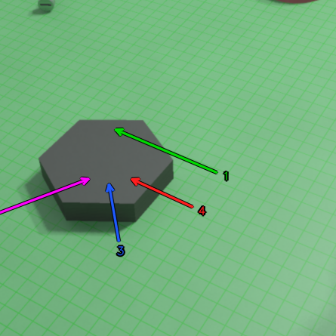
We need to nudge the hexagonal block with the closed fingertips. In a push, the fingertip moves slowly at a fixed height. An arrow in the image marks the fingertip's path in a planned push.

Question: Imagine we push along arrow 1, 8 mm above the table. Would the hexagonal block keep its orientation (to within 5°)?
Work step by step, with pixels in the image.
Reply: The push goes from [216, 172] to [116, 129].
In the image, it goes mostly left.
The center of mass is at [106, 168].
The push's line passes above the center of mass.
Pushing left, above the center of mass, turns it counterclockwise.
Answer: No
